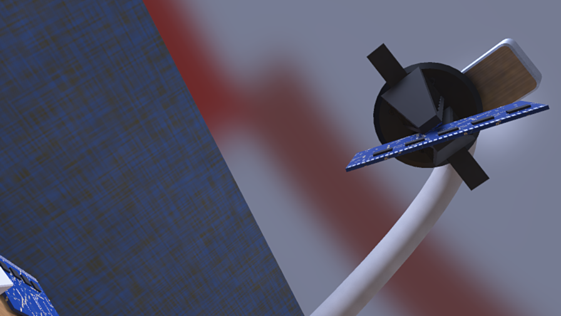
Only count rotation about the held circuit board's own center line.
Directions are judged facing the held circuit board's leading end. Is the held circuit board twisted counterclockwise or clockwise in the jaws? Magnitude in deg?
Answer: 19.0 degrees clockwise
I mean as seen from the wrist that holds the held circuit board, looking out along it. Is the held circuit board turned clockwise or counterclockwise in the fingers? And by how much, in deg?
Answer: 19.0 degrees counterclockwise
